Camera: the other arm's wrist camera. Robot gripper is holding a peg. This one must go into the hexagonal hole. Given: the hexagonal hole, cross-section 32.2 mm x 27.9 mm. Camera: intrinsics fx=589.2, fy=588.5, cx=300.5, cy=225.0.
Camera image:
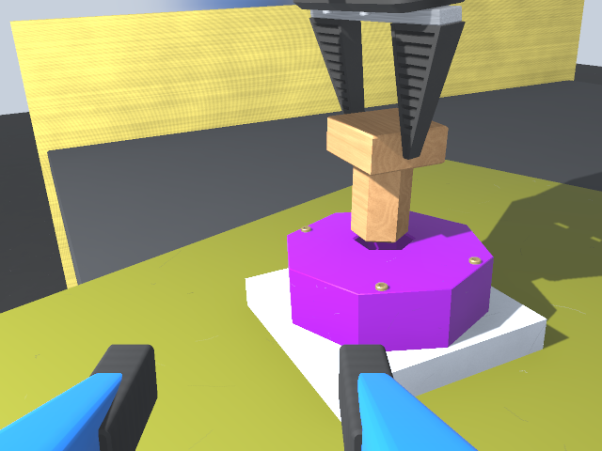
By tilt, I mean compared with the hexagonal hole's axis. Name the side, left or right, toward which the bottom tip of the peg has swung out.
left
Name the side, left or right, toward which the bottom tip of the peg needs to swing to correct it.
right
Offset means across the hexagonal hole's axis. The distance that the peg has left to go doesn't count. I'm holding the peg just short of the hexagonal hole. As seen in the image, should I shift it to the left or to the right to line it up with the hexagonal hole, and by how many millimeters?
To the right, 3 mm
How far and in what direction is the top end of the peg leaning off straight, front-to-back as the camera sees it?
2° toward the camera
